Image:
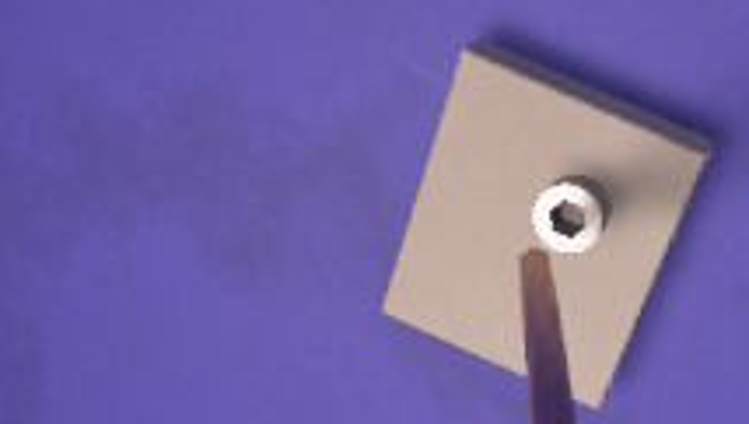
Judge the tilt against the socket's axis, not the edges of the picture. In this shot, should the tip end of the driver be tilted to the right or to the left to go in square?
It should be tilted to the right.
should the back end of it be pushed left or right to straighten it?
left
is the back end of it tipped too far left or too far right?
right
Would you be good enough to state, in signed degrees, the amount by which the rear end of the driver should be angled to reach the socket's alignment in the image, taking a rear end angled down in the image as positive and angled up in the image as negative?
-2°
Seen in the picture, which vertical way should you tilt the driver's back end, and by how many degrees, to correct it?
Up, 2°
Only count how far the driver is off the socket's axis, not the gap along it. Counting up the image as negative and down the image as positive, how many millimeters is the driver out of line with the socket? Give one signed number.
+3 mm
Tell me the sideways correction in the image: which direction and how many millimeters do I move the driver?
Right, 2 mm
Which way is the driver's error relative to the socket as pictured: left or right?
Left
